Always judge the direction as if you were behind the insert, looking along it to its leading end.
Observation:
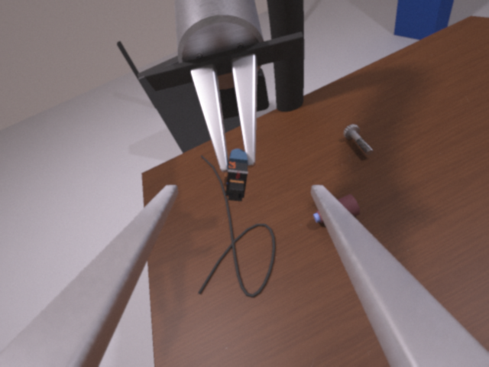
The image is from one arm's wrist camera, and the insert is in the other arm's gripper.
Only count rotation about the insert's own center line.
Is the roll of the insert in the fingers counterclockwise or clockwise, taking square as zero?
Counterclockwise
